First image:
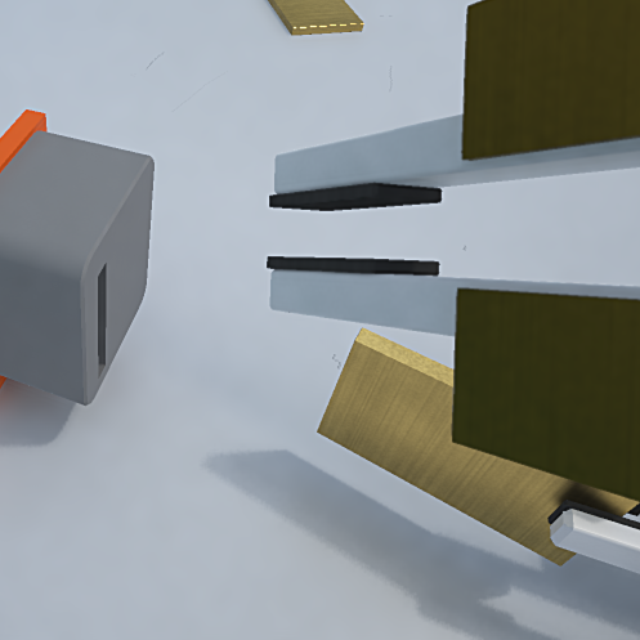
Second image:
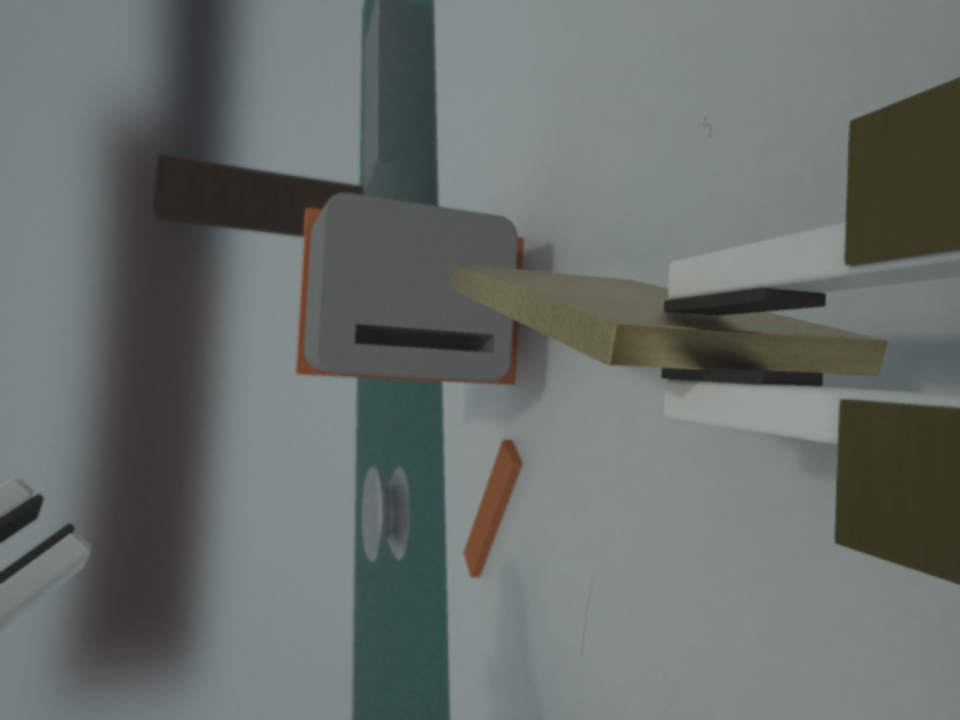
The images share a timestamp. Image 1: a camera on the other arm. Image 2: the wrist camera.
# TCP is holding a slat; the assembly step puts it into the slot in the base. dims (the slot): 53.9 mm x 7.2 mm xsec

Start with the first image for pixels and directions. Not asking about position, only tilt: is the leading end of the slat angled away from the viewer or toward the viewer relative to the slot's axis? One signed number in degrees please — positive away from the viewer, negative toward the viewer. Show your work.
If it were straight, the slat would be seen about 95° from end-on
It's seen about 87° from end-on
Its tail end leans 95 - 87 = 8° toward the viewer, so its leading end points away from the viewer
Answer: 8
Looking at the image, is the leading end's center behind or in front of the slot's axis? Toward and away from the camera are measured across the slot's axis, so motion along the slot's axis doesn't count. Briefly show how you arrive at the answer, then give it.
The first image: leading end at [337, 383], slot at [102, 324]
The second image: leading end at [545, 283], slot at [427, 339]
Let g be the gap along the axis, d the offset away from the first image's camera, and s the offset downward in the first image
s ≈ -4.9 mm
In the first image it looks 79.7 mm out along the axis: 0.97 g + 0.24 d = 79.7
In the second image it looks 32.2 mm out along the axis: 0.27 g + 0.82 d + 0.5 s = 32.2
Solving: g = 78.1 mm, d = 16.6 mm
Answer: Behind
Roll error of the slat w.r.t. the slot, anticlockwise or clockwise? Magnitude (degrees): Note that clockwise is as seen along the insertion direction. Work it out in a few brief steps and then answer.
Across its leading end, its midline runs from [333, 390] to [341, 377]
Matched to the slot, that would run from [333, 389] to [341, 377]
So it's rolled about 1° anticlockwise
Answer: 1° anticlockwise
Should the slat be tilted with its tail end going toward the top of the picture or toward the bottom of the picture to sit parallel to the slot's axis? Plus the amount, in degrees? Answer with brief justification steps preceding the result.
Leading end at [337, 383]
50 mm back along its center line: [501, 466]
If it were straight, that would be at [506, 436]
The difference has a component of 30.8 px toward the bottom of the picture
At about 3.33 px/mm, that's 30.8 / 3.33 = 9.2 mm
Its tail end leans asin(9.2 / 50) = 11° that way, so its leading end points toward the top of the picture
Answer: 11° up
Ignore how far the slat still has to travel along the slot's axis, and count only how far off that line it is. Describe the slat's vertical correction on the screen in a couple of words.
Move it down
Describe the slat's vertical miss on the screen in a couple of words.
Too far up
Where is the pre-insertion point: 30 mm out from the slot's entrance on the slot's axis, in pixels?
[186, 351]
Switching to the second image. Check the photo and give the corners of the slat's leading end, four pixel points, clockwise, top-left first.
[452, 263], [633, 280], [629, 301], [449, 287]
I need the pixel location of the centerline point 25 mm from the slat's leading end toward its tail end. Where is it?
[592, 298]
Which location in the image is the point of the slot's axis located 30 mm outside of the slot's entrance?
[452, 337]
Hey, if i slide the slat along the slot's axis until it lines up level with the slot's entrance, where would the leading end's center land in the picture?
[454, 303]
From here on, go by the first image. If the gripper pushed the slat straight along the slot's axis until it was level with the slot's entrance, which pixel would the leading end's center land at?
[116, 314]
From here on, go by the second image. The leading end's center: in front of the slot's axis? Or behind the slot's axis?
Behind
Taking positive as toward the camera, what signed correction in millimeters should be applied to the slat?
+12.6 mm
